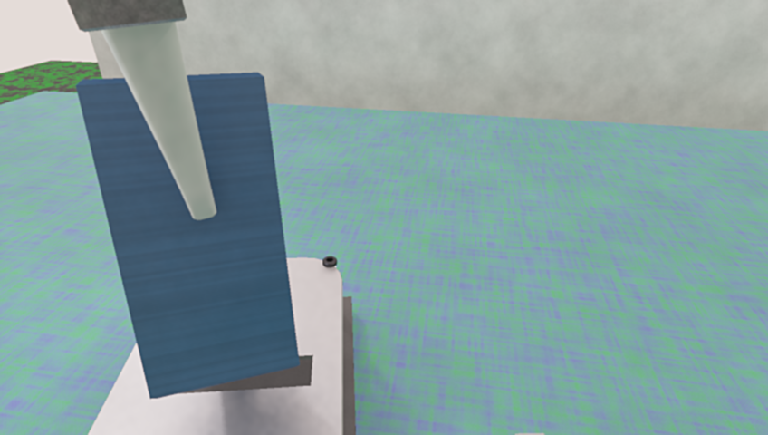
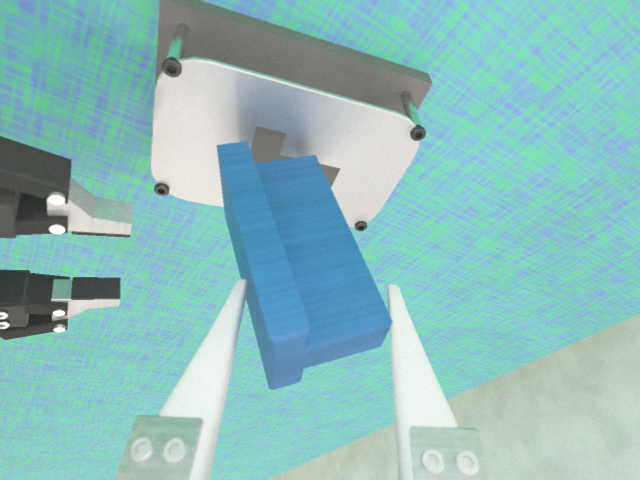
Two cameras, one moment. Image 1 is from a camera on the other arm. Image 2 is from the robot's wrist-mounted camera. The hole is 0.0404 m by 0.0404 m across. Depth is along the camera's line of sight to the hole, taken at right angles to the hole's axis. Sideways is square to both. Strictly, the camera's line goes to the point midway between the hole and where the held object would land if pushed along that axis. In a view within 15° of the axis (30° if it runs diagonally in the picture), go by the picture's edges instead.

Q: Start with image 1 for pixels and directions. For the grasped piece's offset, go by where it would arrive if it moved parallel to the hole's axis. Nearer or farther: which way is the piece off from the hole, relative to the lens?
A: Nearer
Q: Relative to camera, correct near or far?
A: Far
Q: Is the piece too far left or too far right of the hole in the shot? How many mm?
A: Left, 8.5 mm
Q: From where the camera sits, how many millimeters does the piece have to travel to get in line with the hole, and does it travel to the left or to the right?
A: 8.5 mm, to the right
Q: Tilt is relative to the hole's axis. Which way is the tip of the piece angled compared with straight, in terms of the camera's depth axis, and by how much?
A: Toward the camera, 15°
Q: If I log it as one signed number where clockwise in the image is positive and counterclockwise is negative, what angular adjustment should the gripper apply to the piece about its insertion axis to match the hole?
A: 14°
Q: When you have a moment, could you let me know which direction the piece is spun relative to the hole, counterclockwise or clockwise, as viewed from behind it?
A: Counterclockwise
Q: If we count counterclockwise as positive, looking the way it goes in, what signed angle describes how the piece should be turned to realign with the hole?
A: -14°
